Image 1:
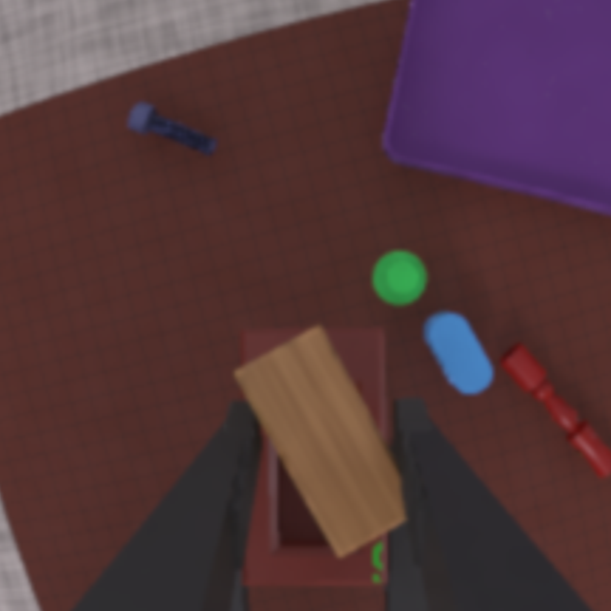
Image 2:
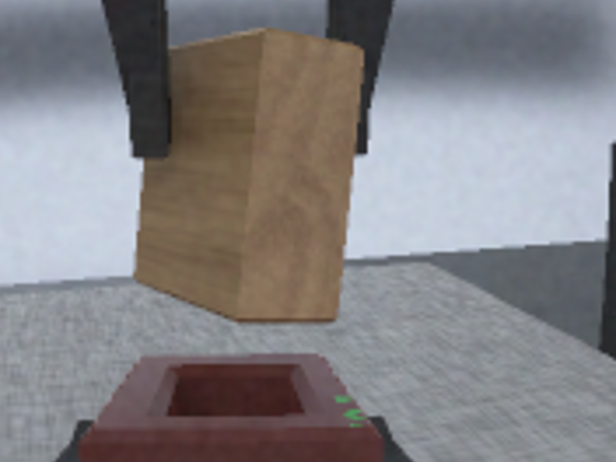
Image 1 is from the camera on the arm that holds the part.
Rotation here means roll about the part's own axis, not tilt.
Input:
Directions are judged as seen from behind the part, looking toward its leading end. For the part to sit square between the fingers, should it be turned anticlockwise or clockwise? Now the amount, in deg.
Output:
clockwise, 28°
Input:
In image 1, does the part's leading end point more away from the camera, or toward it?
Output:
away
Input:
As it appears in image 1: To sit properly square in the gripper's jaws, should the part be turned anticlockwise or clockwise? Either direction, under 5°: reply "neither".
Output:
clockwise
